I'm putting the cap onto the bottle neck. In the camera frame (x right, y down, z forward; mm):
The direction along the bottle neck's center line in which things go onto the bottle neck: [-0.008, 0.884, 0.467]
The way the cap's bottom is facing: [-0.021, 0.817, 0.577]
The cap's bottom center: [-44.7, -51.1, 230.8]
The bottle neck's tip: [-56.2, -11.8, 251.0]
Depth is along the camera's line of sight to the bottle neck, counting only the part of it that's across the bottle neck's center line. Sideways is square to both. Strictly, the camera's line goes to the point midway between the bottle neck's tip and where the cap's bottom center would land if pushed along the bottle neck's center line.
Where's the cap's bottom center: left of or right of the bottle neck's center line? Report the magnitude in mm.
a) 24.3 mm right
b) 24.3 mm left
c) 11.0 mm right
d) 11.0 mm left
c
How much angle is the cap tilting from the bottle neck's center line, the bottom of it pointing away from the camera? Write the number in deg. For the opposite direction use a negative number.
7
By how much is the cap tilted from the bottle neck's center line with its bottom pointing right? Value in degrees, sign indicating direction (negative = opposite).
1
